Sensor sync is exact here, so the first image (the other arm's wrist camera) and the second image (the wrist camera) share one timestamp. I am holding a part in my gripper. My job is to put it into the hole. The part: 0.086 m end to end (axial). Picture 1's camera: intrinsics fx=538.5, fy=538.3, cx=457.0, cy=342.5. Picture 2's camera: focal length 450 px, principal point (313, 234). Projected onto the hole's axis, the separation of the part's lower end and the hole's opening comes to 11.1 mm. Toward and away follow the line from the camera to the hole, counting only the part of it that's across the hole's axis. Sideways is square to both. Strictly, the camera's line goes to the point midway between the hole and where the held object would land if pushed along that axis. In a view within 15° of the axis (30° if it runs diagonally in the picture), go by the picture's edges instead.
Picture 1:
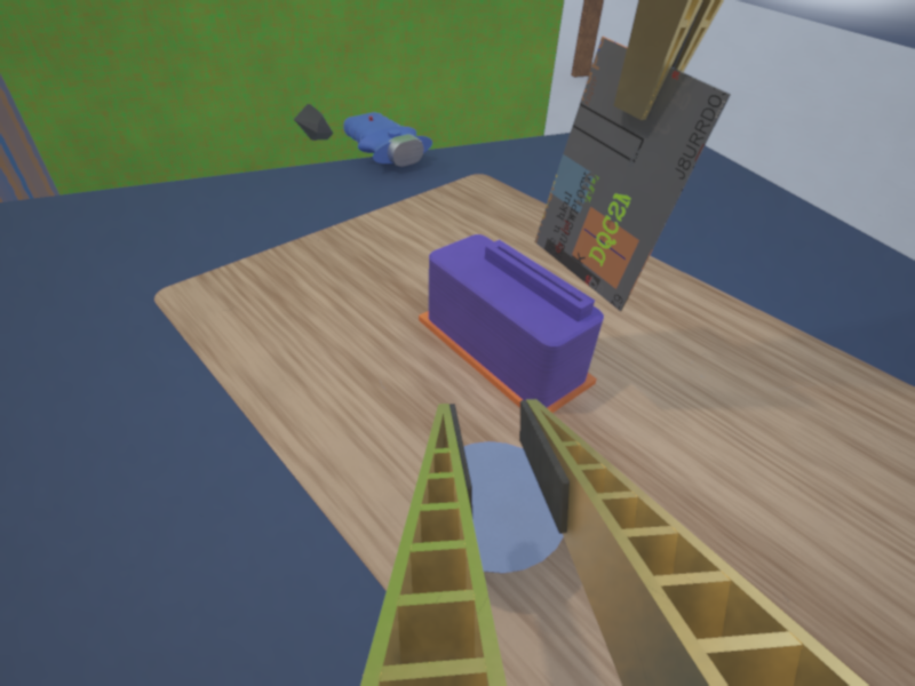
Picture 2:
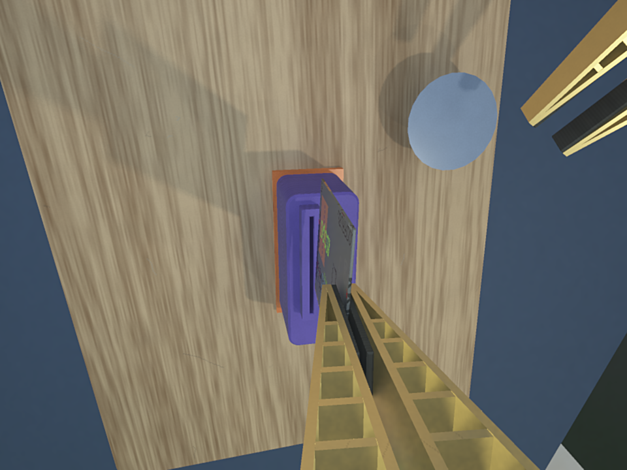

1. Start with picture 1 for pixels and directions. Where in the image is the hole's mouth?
(537, 271)

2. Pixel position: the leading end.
(575, 274)

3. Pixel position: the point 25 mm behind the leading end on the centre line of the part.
(595, 224)

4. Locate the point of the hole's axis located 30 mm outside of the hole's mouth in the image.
(546, 214)

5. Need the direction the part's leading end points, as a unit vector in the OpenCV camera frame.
[-0.18, 0.73, 0.66]

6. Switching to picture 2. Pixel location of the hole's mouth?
(311, 267)

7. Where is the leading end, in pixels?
(318, 235)

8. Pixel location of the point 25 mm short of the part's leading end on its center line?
(324, 251)

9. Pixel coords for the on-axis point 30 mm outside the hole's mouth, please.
(324, 296)

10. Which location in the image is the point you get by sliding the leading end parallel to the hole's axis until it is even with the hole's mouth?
(314, 226)

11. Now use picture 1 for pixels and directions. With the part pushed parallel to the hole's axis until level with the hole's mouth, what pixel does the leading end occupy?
(570, 295)

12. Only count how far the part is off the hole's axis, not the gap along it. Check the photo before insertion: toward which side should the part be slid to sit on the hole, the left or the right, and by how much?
The left, 17.1 mm

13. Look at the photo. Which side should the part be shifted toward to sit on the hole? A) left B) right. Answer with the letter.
A

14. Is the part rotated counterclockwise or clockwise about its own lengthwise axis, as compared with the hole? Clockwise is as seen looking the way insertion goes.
clockwise

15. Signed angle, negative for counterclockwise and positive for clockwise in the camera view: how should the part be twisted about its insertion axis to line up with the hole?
-4°

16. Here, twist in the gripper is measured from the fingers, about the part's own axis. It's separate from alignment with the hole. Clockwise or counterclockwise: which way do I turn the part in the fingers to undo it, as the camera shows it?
counterclockwise

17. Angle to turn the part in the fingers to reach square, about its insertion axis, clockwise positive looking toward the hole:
-4°

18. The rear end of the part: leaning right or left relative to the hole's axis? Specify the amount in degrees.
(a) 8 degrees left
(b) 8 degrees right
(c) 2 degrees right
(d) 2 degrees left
b

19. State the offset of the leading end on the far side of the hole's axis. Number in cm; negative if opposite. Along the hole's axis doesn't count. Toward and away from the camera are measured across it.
-1.43

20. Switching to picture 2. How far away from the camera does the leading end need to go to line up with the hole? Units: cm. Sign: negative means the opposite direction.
1.98

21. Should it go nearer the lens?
No
